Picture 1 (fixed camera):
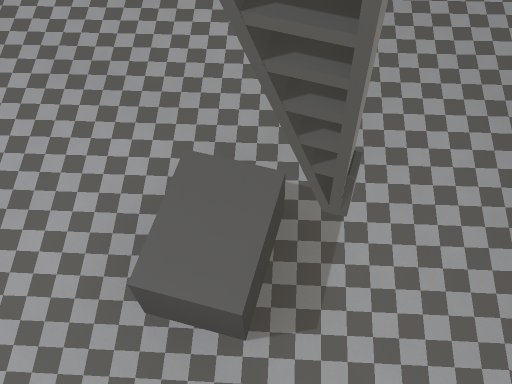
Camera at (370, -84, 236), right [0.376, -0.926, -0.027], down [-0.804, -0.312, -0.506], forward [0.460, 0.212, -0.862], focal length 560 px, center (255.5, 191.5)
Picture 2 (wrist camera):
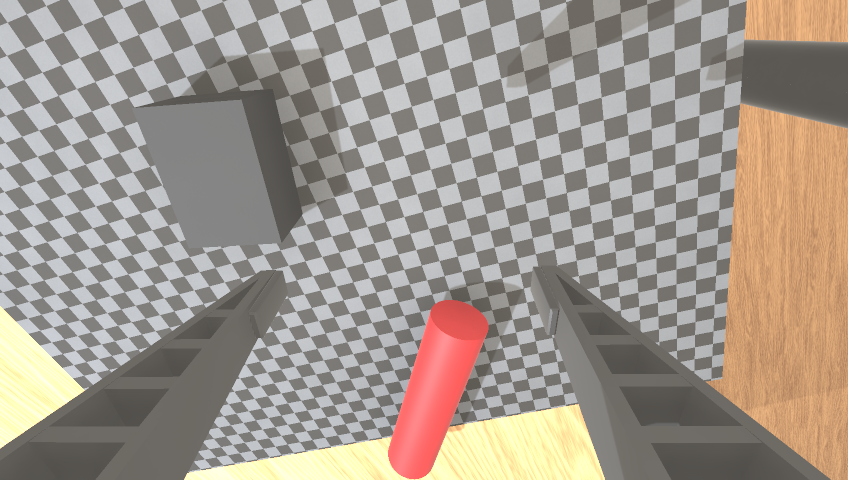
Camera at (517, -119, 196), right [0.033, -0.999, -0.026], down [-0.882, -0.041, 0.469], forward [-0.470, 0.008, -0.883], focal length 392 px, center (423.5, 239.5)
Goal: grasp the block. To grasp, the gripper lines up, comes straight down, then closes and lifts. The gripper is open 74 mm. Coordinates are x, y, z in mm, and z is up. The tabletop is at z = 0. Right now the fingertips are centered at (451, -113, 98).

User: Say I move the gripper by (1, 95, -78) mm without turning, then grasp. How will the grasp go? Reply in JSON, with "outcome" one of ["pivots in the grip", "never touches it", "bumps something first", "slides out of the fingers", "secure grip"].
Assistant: {"outcome": "secure grip"}
